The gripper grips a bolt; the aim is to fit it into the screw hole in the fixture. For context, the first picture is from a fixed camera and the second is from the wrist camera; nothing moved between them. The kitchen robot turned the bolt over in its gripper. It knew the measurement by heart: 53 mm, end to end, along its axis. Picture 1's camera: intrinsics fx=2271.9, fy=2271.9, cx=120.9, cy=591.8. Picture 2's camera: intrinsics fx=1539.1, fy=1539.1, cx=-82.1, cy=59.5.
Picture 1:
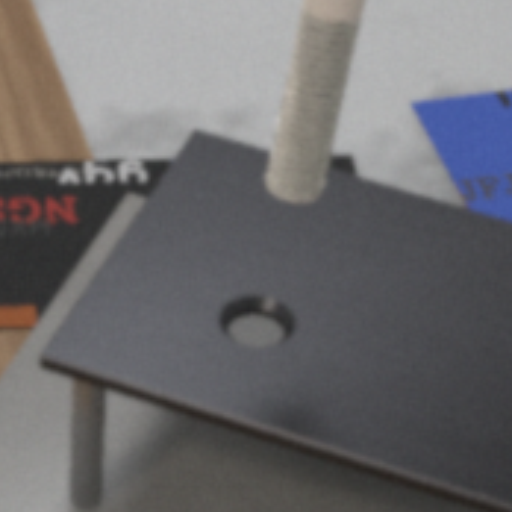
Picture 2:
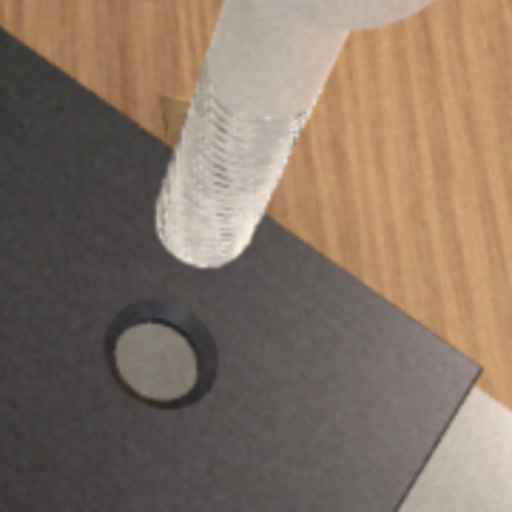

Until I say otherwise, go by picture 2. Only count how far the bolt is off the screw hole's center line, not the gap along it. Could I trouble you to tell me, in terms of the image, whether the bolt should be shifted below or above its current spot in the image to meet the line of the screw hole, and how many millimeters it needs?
Below, 1.3 mm
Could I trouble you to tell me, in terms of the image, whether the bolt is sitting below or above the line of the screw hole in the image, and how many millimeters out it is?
Above, 1.3 mm
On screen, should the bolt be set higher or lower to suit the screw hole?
lower
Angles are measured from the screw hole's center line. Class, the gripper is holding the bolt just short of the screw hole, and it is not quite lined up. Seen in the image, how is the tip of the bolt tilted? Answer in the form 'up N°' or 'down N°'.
up 4°
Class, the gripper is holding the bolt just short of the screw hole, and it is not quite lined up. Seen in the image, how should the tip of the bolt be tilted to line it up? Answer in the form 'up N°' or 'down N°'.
down 4°
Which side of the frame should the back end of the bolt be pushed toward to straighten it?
Right
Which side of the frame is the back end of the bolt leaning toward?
Left
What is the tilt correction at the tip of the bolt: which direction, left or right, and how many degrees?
Left, 7°
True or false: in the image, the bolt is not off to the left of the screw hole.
False
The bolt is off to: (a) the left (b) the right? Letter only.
a
